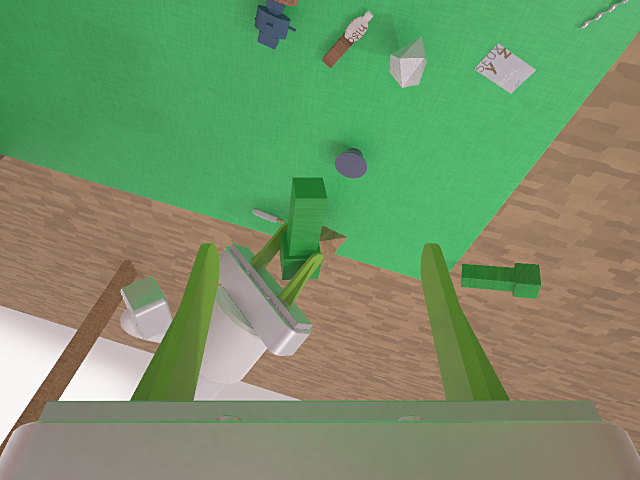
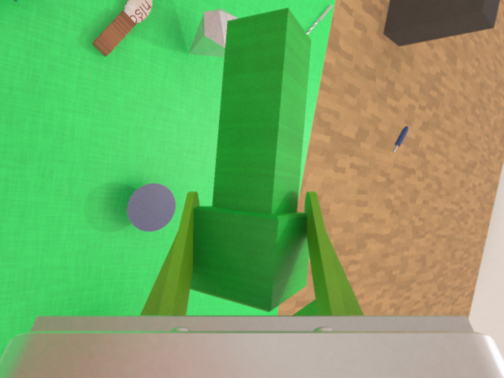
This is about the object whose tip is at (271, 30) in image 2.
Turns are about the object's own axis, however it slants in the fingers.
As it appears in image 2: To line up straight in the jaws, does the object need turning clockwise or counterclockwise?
Clockwise

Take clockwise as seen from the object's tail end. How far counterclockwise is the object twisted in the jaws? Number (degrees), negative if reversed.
29
